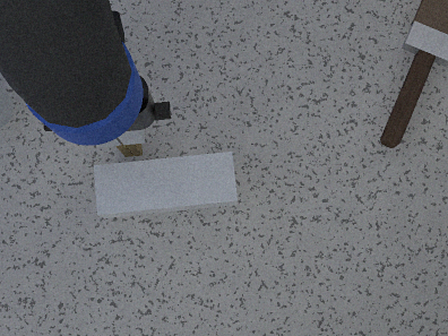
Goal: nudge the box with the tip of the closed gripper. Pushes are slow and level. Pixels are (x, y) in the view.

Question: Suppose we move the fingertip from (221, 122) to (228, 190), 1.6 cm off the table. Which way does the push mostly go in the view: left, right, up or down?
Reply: down

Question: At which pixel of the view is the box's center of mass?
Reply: (167, 185)

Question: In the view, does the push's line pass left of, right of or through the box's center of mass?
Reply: Right of it

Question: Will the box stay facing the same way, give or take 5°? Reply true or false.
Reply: false
